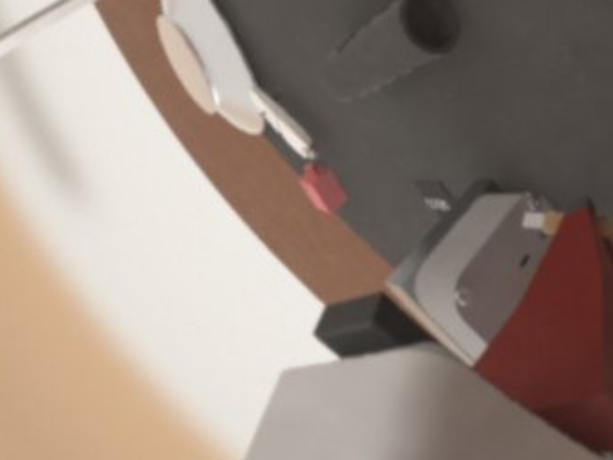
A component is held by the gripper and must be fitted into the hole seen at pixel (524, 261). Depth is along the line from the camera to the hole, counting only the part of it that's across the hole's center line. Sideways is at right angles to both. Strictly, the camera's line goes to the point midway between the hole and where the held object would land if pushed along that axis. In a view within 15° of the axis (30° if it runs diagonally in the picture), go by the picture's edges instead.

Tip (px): [525, 219]
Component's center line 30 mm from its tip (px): [607, 228]
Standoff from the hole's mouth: 6 mm
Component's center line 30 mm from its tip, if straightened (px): [600, 219]
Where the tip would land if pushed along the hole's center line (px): [512, 218]

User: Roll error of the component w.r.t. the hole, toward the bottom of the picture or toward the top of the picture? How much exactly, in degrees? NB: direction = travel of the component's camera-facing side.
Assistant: Unclear from this view: probably between 17 degrees down and 59 degrees down. A closer look or another angle would help.

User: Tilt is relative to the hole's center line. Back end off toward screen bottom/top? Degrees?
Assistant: Toward screen bottom, 5°

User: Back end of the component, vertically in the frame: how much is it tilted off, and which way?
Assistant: 5°, down

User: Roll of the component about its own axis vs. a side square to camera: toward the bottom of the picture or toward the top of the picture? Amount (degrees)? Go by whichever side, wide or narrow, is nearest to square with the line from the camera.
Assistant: Can't tell exactly from this view: somewhere between 48 degrees up and 7 degrees up. A closer look or another angle would help.

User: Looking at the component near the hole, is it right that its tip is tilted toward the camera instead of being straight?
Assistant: Yes

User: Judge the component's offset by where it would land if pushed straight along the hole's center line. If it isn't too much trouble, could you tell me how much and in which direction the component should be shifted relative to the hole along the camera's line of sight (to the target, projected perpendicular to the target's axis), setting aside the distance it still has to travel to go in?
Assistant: 6 mm away from the camera

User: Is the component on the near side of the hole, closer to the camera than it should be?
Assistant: Yes

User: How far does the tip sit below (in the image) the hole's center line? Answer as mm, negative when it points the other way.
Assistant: -14

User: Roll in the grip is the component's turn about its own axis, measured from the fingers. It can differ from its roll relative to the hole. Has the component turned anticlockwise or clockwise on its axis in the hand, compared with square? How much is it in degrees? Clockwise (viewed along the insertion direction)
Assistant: Hard to tell from this view: probably between 3 degrees clockwise and 39 degrees anticlockwise. A closer look or another angle would help.
